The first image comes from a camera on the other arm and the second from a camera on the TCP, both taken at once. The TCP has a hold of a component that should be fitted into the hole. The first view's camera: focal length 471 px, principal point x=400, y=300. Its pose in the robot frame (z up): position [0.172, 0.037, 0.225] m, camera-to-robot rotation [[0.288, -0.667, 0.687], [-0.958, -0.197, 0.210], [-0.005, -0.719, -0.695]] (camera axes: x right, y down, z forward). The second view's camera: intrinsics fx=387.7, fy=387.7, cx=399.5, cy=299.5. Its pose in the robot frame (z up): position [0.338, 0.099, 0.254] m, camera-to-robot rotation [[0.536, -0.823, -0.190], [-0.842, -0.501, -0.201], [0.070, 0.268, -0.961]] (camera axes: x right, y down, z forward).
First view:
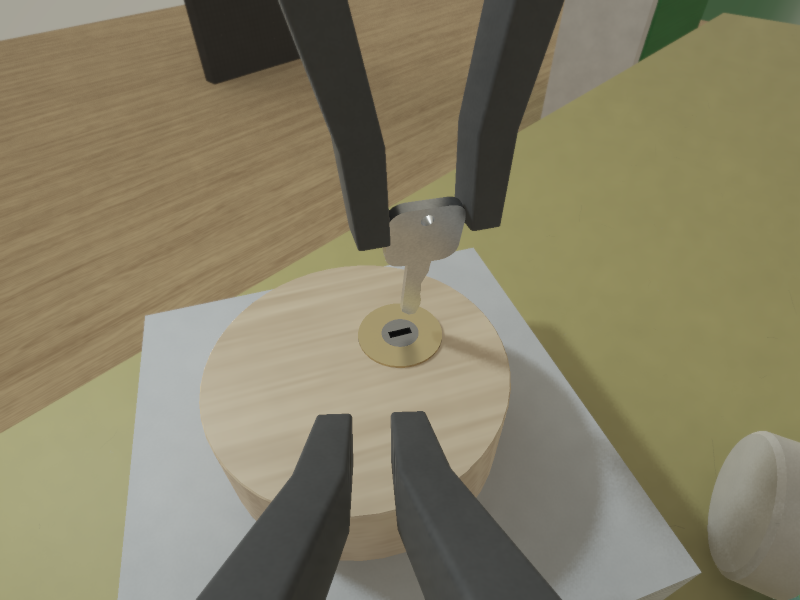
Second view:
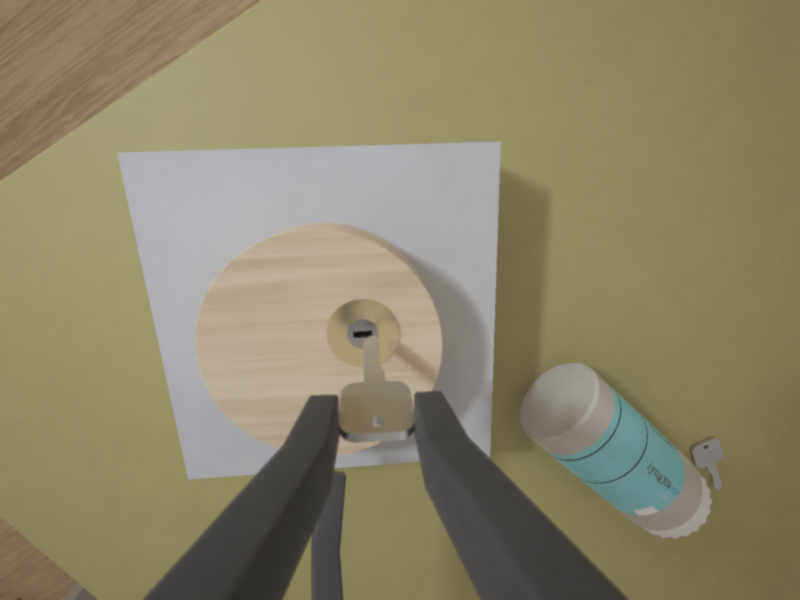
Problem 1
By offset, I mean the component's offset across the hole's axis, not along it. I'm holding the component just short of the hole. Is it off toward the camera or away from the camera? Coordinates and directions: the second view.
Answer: It's off toward the camera.

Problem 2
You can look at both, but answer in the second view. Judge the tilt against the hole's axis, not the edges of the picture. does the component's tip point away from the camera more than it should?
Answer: no

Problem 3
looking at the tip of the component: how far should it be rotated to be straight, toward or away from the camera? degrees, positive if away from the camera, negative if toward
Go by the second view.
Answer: +12°

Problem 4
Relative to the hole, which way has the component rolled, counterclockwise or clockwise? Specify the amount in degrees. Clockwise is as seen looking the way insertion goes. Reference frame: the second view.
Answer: 2 deg clockwise

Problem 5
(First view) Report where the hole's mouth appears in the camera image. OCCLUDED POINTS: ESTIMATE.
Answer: x=400, y=332

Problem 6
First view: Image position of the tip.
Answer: x=410, y=311

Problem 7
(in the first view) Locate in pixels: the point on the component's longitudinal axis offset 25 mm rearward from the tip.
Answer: x=417, y=268

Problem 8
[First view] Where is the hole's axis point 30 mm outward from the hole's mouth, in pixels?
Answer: x=399, y=271

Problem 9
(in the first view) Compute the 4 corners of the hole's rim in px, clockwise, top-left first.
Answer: x=388, y=332, x=409, y=327, x=412, y=332, x=390, y=338

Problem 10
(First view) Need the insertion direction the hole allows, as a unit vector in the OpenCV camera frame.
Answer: [0.00, 0.72, 0.70]

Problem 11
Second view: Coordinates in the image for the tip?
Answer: x=373, y=338

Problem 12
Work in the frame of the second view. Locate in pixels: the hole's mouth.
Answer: x=362, y=334

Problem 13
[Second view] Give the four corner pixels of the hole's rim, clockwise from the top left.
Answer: x=352, y=331, x=372, y=330, x=372, y=337, x=353, y=338

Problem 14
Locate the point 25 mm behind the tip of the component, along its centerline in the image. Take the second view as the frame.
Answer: x=374, y=376

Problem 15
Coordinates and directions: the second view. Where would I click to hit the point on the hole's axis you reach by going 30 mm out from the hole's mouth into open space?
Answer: x=361, y=363

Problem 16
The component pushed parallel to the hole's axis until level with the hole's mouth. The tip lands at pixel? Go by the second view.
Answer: x=373, y=331

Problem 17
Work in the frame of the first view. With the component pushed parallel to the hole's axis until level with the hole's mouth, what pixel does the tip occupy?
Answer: x=410, y=327
